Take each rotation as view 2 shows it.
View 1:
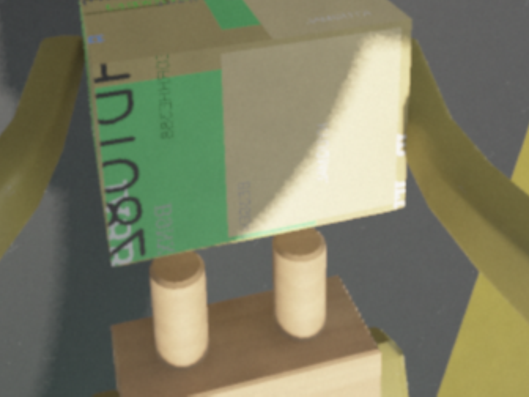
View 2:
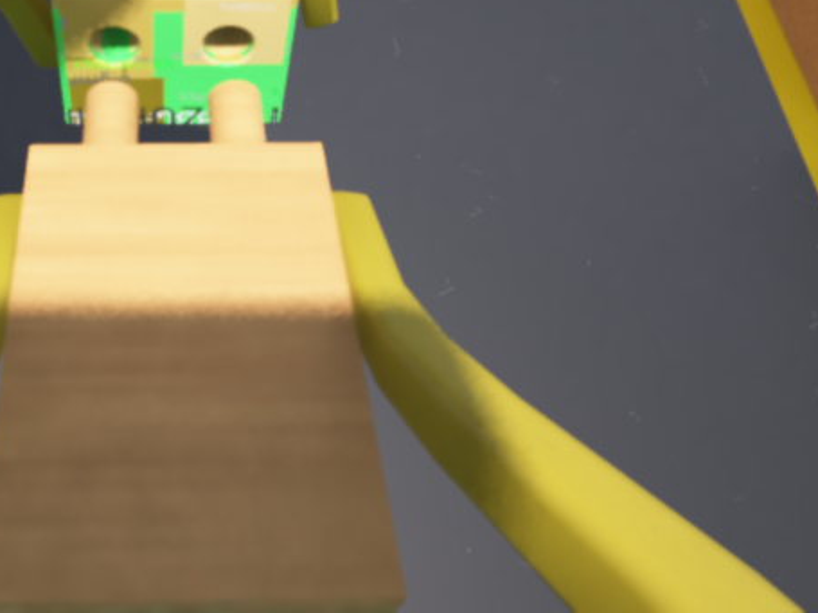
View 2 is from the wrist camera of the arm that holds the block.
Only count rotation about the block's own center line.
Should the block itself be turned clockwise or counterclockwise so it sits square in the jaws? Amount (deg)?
0 degrees

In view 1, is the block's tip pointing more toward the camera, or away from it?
toward

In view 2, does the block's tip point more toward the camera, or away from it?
away
